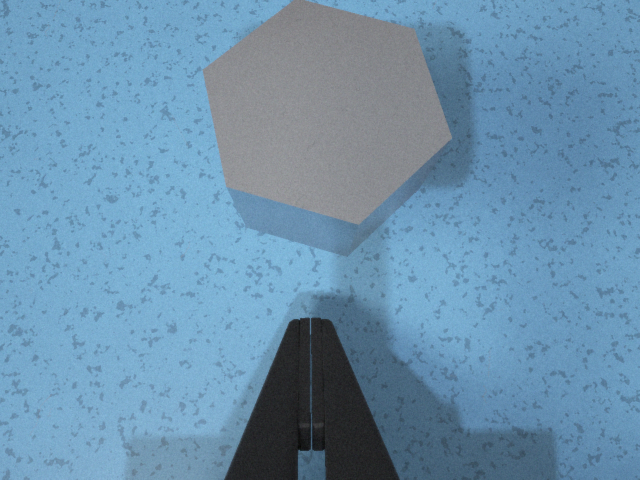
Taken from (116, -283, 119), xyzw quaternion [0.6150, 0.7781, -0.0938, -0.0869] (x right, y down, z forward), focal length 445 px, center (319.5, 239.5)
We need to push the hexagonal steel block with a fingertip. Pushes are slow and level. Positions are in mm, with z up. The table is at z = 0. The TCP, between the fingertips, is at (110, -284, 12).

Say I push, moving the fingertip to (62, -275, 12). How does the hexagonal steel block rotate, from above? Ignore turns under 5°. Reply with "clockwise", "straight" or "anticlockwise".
anticlockwise

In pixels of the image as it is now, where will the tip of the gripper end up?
(388, 155)

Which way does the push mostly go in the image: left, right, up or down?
up

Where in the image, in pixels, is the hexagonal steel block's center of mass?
(323, 136)

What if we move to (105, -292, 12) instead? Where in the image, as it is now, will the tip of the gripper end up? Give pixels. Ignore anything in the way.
(284, 300)

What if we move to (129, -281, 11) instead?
(304, 415)

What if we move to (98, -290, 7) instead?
(299, 276)
